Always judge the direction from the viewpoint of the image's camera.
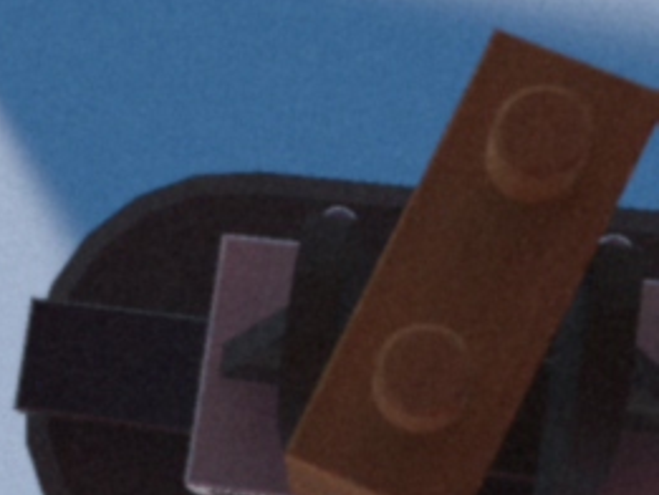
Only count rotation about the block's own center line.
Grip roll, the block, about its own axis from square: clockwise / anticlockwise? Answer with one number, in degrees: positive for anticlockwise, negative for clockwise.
-17
